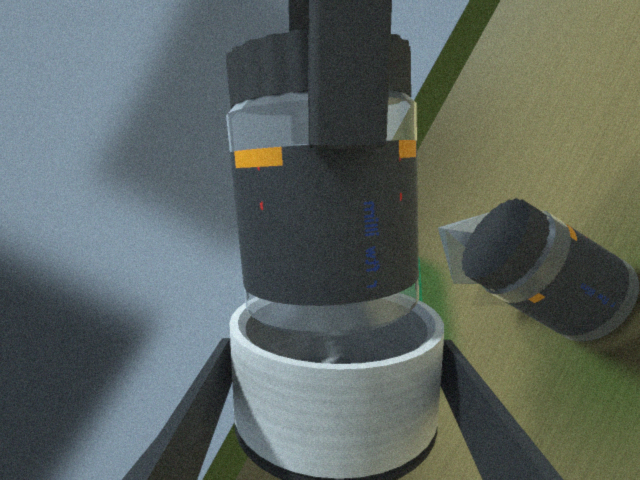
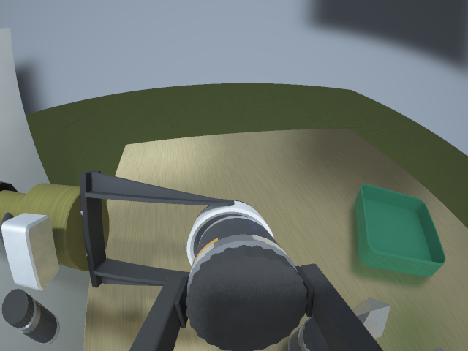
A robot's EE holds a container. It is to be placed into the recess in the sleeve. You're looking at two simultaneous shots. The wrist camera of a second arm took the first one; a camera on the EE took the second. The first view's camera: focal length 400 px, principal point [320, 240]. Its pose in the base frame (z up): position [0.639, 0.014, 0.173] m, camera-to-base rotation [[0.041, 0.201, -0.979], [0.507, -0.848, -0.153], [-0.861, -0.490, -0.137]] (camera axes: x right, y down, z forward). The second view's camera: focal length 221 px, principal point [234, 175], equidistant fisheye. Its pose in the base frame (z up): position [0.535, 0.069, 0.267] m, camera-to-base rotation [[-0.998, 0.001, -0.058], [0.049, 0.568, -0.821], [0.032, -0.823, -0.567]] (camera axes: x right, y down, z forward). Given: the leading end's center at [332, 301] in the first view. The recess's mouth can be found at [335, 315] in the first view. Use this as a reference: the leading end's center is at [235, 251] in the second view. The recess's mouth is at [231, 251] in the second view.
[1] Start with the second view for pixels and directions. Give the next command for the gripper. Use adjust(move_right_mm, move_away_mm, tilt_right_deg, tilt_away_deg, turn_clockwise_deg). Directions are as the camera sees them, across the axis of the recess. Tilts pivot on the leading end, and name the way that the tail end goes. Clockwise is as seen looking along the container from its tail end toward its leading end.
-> adjust(-2.8, 0.6, -1, 3, 0)
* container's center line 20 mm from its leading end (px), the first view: [328, 236]
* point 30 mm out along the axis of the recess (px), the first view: [336, 213]
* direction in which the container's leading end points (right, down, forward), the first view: [0.06, 0.98, 0.20]
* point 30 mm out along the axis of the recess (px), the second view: [233, 272]
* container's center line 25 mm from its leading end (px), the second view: [238, 267]
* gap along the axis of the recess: 3.2 mm
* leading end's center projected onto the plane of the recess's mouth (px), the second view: [235, 249]
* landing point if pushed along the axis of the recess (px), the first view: [331, 312]
